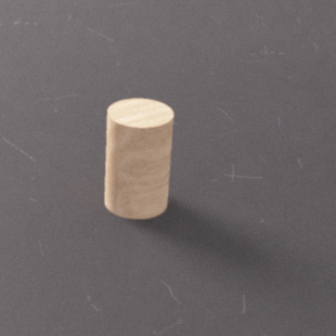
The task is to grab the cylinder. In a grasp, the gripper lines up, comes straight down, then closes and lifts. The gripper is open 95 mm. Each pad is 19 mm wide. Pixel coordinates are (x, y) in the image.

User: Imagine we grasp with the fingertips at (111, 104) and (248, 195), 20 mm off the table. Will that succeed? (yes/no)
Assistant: no
